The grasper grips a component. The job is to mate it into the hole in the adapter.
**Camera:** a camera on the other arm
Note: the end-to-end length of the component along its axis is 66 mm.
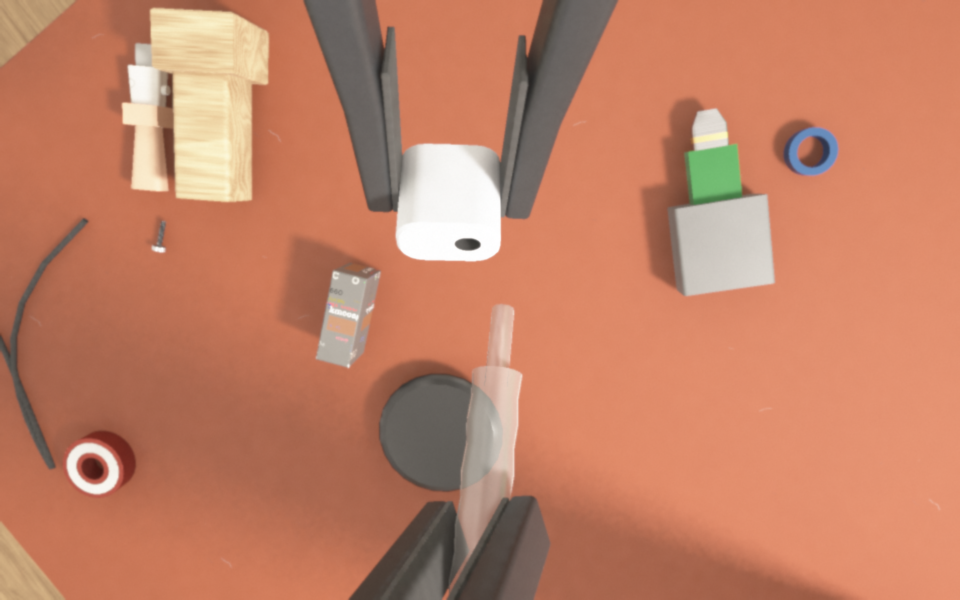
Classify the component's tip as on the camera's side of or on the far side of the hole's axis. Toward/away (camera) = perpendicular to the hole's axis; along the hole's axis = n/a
far side

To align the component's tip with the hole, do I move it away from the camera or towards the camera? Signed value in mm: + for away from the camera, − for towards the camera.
-17.2

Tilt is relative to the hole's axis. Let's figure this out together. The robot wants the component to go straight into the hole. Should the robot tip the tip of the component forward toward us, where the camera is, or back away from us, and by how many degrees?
Back away from us, 3 degrees.

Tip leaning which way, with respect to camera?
Toward the camera.

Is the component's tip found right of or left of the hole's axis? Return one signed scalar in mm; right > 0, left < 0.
8.2

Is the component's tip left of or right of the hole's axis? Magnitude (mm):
right, 8.2 mm

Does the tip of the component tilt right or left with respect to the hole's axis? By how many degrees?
right, 5°

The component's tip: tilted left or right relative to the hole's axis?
right
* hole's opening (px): (467, 244)
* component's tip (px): (503, 308)
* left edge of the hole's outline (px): (454, 244)
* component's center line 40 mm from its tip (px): (486, 480)
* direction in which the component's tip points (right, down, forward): [0.10, -0.92, 0.38]
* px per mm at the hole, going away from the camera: 2.3
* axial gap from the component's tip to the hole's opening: 7.2 mm
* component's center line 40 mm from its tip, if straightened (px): (503, 480)
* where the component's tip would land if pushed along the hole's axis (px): (503, 281)
